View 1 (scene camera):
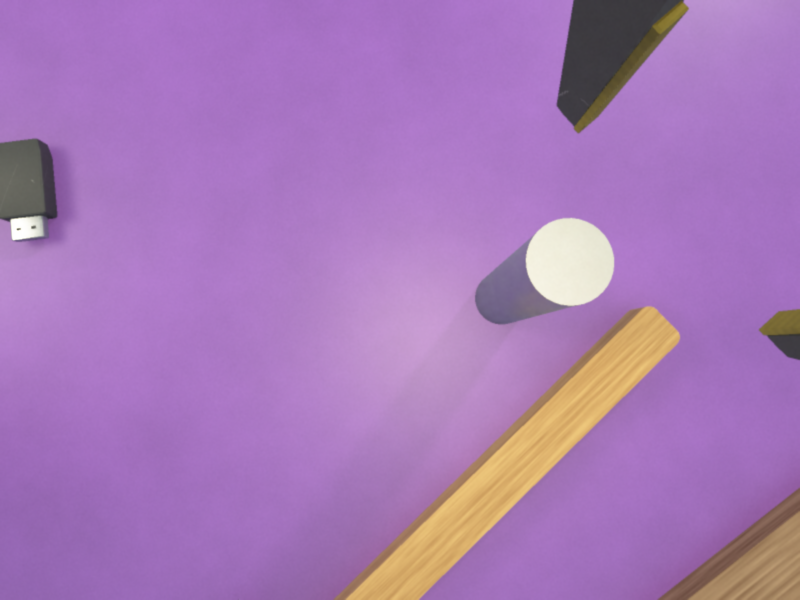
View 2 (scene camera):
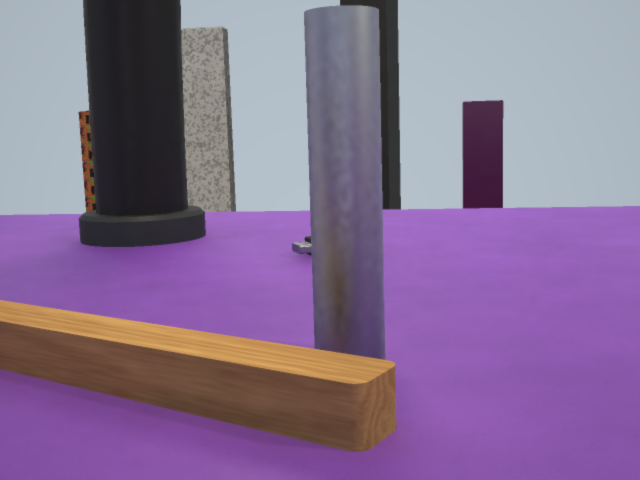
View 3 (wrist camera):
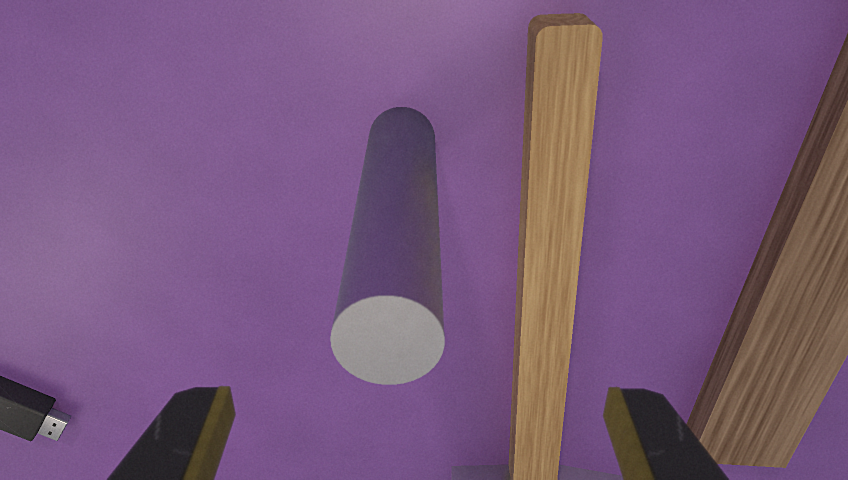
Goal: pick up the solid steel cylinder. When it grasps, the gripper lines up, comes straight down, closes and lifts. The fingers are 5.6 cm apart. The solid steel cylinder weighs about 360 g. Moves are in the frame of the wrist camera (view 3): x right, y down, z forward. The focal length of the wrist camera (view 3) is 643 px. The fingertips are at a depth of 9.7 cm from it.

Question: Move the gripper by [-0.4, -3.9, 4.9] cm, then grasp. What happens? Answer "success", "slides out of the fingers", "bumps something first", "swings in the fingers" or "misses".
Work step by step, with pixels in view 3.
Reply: Open fingertips: [281, 175] and [528, 176]
Their height above the table: 7.9 cm
Way in: clear.
Between the pads: nothing. They close 0.8 cm to the side of it.
Answer: misses

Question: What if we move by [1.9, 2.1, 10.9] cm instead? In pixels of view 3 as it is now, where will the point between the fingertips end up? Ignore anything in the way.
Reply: [480, 381]

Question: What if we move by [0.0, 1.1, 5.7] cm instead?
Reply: [421, 387]

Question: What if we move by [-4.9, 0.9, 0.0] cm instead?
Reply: [95, 460]
